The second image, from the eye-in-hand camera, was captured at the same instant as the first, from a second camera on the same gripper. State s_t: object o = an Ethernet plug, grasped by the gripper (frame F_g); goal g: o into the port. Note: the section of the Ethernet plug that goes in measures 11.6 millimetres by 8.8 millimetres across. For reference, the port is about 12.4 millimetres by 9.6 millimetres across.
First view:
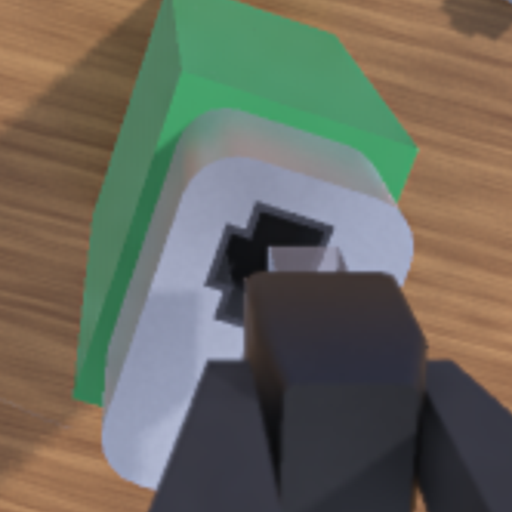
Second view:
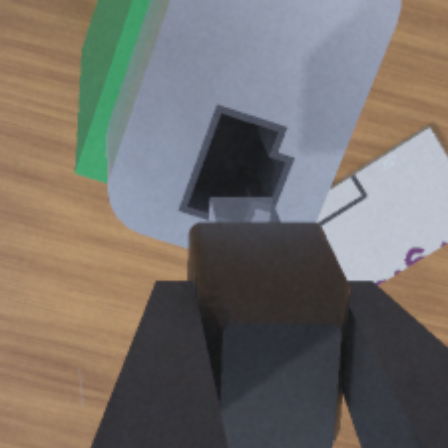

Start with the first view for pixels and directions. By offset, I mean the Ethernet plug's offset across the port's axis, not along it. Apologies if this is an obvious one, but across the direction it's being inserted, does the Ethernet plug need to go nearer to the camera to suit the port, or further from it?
further
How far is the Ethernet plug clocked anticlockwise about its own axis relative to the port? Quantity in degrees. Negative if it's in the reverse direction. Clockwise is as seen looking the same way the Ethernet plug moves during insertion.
18.1
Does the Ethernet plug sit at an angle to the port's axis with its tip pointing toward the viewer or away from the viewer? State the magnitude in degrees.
0.0°
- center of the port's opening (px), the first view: [273, 273]
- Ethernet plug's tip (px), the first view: [301, 303]
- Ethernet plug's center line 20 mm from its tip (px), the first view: [323, 379]
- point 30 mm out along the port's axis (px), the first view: [299, 372]
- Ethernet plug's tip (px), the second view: [238, 247]
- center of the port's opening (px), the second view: [232, 169]
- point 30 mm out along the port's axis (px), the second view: [259, 251]
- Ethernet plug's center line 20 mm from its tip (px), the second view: [258, 316]
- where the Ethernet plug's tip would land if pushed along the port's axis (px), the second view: [223, 194]
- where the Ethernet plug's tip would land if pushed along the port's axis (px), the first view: [283, 245]
